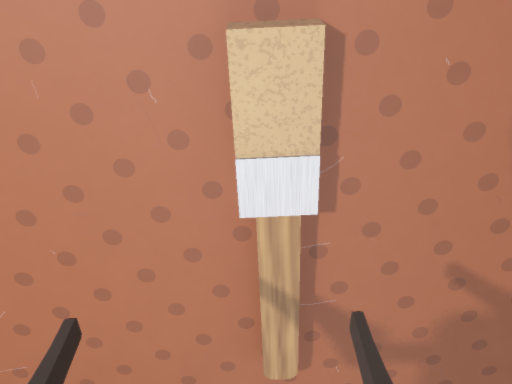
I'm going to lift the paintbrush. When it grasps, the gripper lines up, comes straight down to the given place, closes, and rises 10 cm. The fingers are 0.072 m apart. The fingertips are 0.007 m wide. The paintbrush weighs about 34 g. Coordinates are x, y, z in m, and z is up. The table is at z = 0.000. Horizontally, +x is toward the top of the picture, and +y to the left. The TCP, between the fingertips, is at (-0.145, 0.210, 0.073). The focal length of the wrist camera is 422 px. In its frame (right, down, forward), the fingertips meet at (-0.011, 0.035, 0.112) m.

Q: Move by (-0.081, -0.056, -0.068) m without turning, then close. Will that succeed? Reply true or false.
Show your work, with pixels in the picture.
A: Open fingertips: (270, 326) and (412, 323)
Their height above the table: 0.005 m
Way in: a finger hits the paintbrush at (266, 341).
Answer: false

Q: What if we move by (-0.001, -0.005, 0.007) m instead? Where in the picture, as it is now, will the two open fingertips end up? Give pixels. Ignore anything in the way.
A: (90, 349) and (374, 342)

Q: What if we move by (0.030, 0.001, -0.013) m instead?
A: (65, 202) and (348, 196)

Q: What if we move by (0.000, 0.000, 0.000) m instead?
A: (79, 324) and (350, 318)
